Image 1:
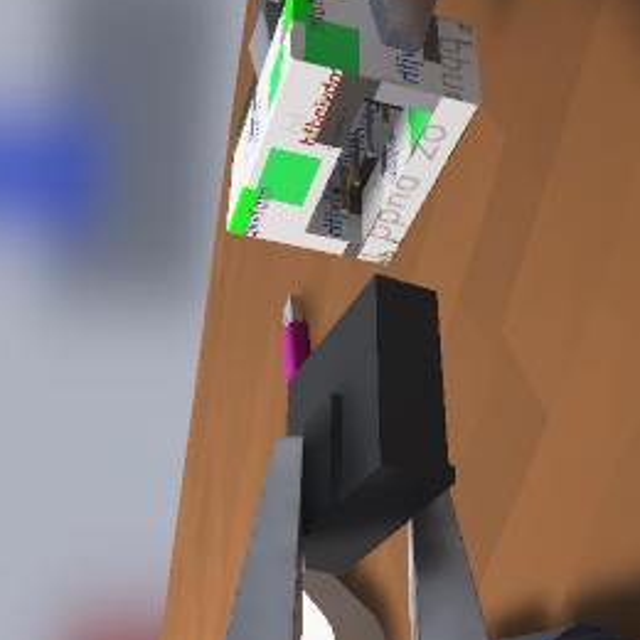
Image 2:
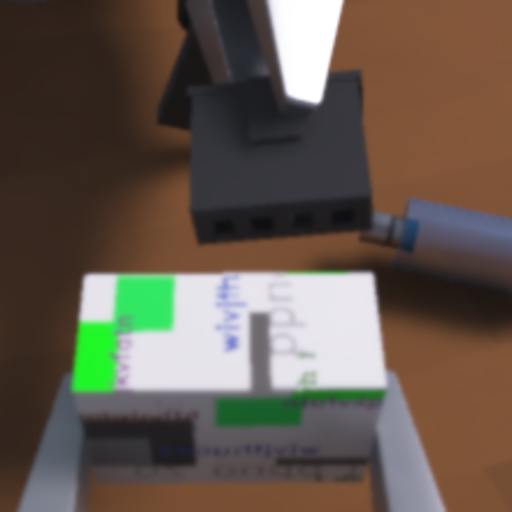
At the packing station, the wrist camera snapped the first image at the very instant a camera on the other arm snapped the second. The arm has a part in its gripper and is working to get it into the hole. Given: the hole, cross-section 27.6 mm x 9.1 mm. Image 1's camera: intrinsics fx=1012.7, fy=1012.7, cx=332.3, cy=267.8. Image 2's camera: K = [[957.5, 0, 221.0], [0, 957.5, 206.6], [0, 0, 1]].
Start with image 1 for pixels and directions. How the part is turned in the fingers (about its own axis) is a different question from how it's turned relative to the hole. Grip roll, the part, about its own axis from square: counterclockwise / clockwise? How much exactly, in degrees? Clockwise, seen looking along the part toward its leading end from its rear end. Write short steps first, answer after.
Across its leading end, its midline runs from (328, 329) to (386, 345)
Square in the fingers, that would run from (326, 337) to (390, 337)
So it's rolled about 26° clockwise
Final answer: Clockwise, 26°

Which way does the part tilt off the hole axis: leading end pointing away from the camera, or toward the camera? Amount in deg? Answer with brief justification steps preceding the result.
Leading end at (358, 337)
20 mm back along its center line: (359, 475)
If it were straight, that would be at (359, 475)
The difference has a component of 0.0 px toward the camera
At about 3.92 px/mm, that's 0.0 / 3.92 = 0.0 mm
Its rear end leans asin(0.0 / 20) = 0° that way
Final answer: 0°

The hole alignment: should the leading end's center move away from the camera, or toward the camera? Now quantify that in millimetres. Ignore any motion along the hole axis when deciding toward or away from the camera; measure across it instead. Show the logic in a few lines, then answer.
Image 1: leading end at (358, 337), hole at (363, 177)
Image 2: leading end at (282, 222), hole at (228, 338)
Let g be the gap along the axis, d the offset away from image 1's camera, and s the offset to the right in image 1
s ≈ -0.9 mm
In image 1 it looks 21.0 mm out along the axis: 0.72 g + 0.69 d = 21.0
In image 2 it looks 17.2 mm out along the axis: 0.85 g - 0.17 d - 0.49 s = 17.2
Solving: g = 21.3 mm, d = 8.2 mm
Final answer: Toward, 8.2 mm

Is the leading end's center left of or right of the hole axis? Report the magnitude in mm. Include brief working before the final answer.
Leading end at (358, 337), hole at (363, 177)
Gap along the axis ≈ 21.2 mm
Pushed straight in, it lands at (357, 217)
Its miss has a component of 6.7 px left
Scale that way ≈ 7.05 px/mm
Offset = 6.7 / 7.05 = 1.0 mm
Final answer: Left, 1.0 mm

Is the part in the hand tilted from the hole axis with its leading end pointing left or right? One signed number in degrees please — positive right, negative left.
0

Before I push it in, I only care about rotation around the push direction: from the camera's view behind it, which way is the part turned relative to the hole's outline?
Clockwise

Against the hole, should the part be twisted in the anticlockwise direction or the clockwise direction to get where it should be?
anticlockwise
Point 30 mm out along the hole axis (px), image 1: (365, 357)
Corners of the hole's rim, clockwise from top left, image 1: (364, 97), (431, 114), (362, 244), (304, 232)
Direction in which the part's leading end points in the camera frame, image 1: [0.01, -0.78, 0.63]
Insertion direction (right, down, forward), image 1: [0.01, -0.78, 0.63]
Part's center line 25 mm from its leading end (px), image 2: (276, 103)
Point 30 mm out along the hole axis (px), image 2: (227, 170)
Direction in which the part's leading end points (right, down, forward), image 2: [0.00, 0.78, -0.63]
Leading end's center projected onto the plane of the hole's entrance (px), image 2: (289, 345)

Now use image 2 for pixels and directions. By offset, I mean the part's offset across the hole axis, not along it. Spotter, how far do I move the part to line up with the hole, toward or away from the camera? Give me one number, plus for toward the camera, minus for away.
+2.1 mm

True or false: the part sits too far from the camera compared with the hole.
True
